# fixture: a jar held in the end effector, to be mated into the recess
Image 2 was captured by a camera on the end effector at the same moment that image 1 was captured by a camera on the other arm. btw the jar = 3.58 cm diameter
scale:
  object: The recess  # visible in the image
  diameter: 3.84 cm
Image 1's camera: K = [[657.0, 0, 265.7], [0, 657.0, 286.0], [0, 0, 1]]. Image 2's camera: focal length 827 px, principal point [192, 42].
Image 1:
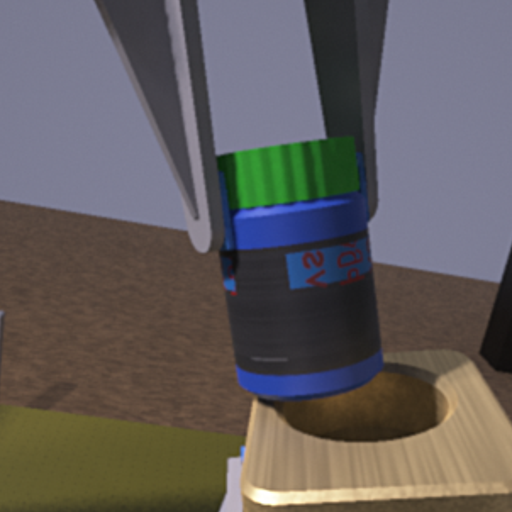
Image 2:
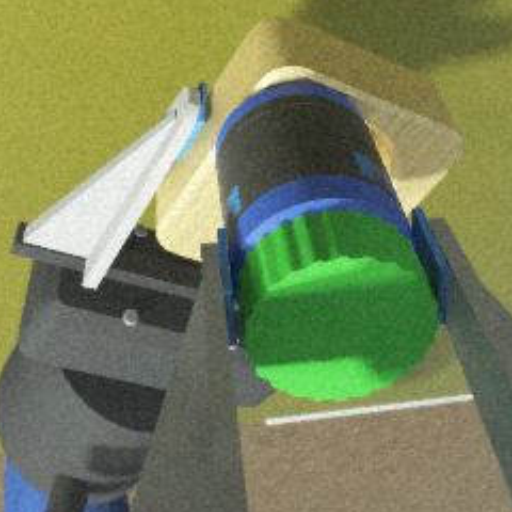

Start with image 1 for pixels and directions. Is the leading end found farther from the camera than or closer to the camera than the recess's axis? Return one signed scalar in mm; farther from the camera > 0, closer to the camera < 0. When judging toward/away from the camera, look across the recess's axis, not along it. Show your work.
Image 1: leading end at [311, 377], recess at [363, 396]
Image 2: leading end at [290, 146], recess at [313, 180]
Let g be the gap along the axis, d the offset away from image 1's camera, and s the offset to the right in image 1
s ≈ -12.1 mm
In image 1 it looks 5.2 mm out along the axis: 0.9 g + 0.43 d + 0.02 s = 5.2
In image 2 it looks -8.8 mm out along the axis: 0.71 g - 0.52 d + 0.49 s = -8.8
Solving: g = 2.1 mm, d = 8.3 mm
Final answer: 8.3
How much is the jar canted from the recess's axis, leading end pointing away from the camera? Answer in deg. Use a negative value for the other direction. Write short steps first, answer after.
If it were straight, the jar would be seen about 66° from end-on
It's seen about 72° from end-on
Its rear end leans 72 - 66 = 6° farther from the camera, so its leading end points closer to the camera
Final answer: -6
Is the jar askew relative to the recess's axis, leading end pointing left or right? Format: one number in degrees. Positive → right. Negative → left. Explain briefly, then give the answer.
Leading end at [311, 377]
50 mm back along its center line: [284, 173]
If it were straight, that would be at [294, 173]
The difference has a component of 11.5 px left
At about 4.35 px/mm, that's 11.5 / 4.35 = 2.6 mm
Its rear end leans asin(2.6 / 50) = 3° that way, so its leading end points right
Final answer: 3
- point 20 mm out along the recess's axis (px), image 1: [358, 315]
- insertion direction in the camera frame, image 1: [0.09, 0.96, 0.27]
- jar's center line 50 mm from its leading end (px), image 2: [334, 306]
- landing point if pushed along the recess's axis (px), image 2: [289, 140]
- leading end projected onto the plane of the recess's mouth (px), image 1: [312, 384]
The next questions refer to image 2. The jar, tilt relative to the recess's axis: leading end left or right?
left
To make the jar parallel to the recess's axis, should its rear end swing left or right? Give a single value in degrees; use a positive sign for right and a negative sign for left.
-2
